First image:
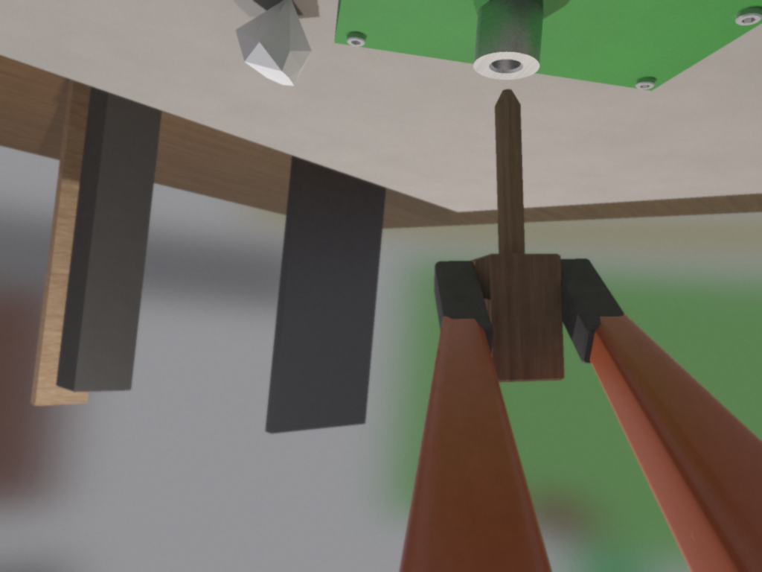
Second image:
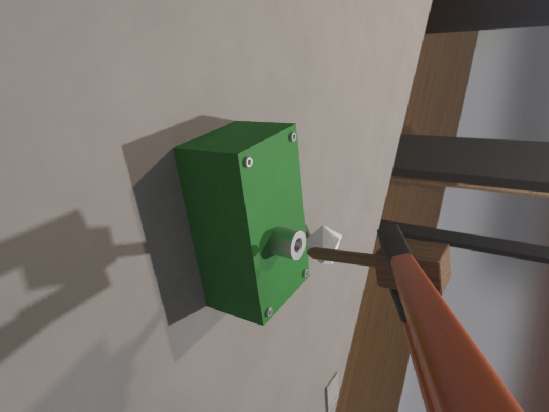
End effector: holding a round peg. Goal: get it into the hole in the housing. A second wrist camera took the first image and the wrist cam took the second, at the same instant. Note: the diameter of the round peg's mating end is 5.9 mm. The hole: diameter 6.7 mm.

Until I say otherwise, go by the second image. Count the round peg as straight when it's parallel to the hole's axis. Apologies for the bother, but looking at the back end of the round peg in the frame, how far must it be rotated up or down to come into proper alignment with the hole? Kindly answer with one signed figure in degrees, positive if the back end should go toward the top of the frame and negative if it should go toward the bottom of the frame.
-5°
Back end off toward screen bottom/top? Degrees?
Toward screen top, 5°
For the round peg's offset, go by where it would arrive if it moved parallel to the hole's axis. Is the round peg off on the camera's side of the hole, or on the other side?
the camera's side
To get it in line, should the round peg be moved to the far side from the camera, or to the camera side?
To the far side from the camera, 2.5 mm.
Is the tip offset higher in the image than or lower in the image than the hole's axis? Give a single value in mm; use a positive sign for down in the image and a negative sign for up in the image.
+2.2
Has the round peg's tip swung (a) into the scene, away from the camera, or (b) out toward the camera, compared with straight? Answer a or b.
a
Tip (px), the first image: [507, 90]
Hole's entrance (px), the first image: [506, 66]
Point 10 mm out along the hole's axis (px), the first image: [502, 108]
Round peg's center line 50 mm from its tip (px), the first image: [513, 310]
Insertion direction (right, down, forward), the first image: [0.09, -0.99, 0.06]
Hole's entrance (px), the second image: [298, 245]
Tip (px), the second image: [307, 251]
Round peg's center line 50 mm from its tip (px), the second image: [408, 265]
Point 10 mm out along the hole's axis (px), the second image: [315, 249]
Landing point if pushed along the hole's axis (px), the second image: [295, 249]
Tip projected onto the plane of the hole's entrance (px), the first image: [509, 60]
